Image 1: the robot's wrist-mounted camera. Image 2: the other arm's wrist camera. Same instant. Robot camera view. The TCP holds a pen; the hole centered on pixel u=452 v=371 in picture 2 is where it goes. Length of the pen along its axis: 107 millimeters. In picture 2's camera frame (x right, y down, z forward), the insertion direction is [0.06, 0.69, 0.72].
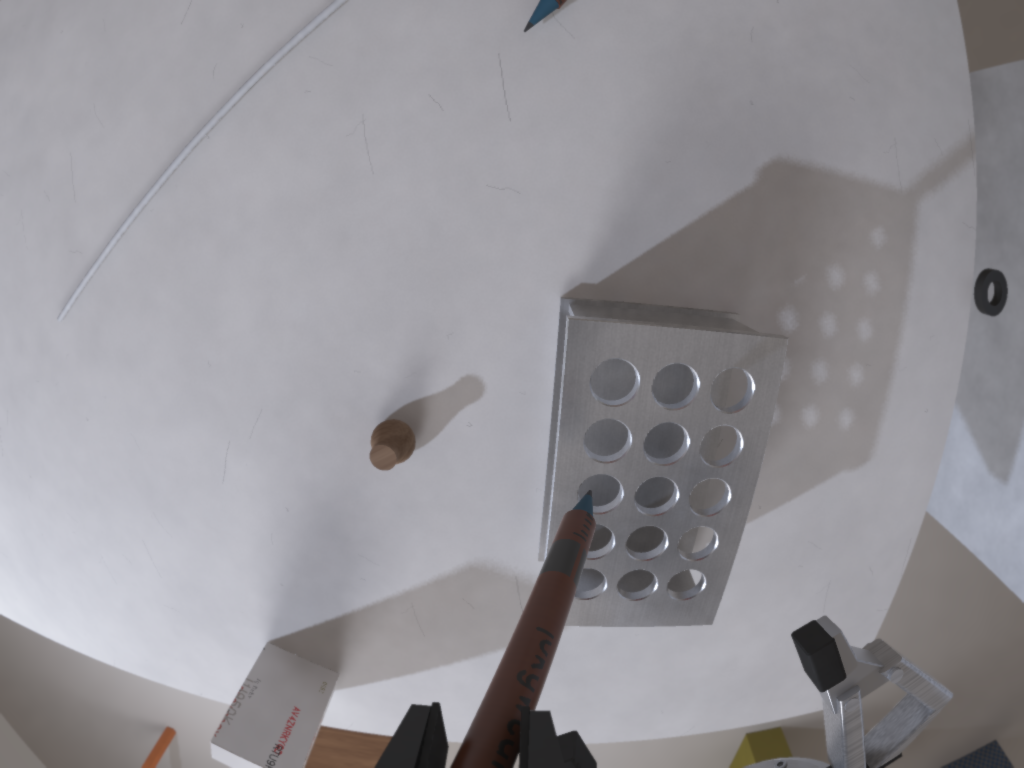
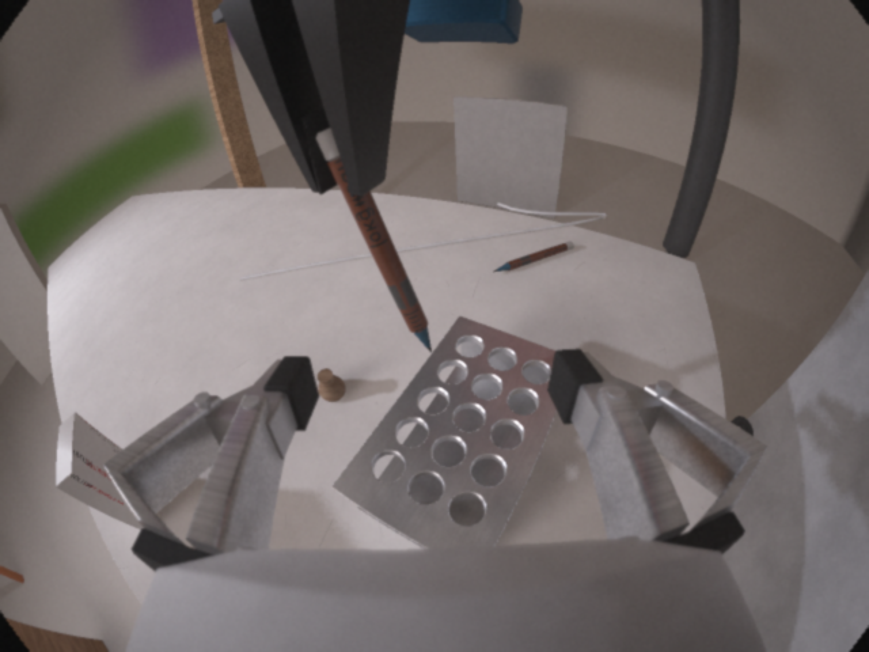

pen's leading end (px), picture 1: [590, 491]
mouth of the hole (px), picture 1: [607, 441]
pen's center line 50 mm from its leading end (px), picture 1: [549, 604]
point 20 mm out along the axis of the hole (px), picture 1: [616, 468]
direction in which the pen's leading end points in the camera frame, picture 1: [0.30, -0.32, 0.90]
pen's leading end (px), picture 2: [431, 351]
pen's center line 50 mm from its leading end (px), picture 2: [390, 266]
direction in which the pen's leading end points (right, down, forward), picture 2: [0.30, 0.72, 0.63]
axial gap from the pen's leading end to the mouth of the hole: 21 mm
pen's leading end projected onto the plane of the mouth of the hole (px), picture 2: [434, 376]
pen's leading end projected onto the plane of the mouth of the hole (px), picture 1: [584, 460]
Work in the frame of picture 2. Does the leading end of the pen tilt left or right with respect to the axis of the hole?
right
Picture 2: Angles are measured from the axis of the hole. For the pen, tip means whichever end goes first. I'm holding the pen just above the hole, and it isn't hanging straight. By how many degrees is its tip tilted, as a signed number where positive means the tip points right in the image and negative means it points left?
14°
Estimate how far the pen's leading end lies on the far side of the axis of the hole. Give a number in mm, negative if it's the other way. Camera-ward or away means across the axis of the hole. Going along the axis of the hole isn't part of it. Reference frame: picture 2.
-2
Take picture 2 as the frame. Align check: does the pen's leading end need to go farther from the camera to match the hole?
yes
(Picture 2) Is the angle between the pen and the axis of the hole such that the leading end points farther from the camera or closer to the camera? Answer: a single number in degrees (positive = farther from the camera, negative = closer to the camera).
-6
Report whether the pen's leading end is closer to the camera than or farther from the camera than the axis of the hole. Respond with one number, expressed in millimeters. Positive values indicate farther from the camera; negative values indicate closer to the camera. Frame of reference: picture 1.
5
